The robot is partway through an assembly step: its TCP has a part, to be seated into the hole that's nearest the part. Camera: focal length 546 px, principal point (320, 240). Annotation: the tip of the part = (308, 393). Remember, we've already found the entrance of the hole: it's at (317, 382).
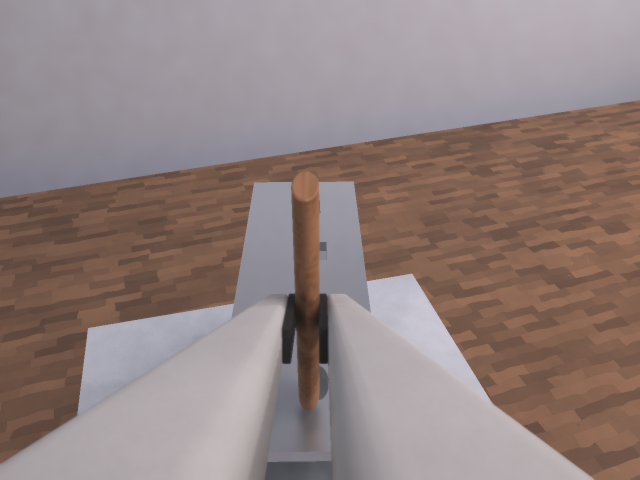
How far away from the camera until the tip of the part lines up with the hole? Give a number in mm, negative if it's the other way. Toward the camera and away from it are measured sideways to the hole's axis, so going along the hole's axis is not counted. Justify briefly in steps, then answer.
Tip at (308, 393), hole at (317, 382)
Gap along the axis ≈ 5.7 mm
Pushed straight in, it lands at (309, 404)
Its miss has a component of 22.1 px nearer to the camera
Scale that way ≈ 2.48 px/mm
Offset = 22.1 / 2.48 = 8.9 mm
Final answer: 8.9
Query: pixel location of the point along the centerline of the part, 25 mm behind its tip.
(307, 337)
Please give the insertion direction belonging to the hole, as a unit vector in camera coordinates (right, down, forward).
[0.00, 0.81, 0.58]
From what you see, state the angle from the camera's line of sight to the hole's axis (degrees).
40
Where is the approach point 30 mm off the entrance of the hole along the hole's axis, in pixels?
(317, 316)
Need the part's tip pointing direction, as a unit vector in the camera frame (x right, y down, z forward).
[0.00, 0.81, 0.58]
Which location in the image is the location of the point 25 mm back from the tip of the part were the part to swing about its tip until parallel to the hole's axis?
(307, 337)
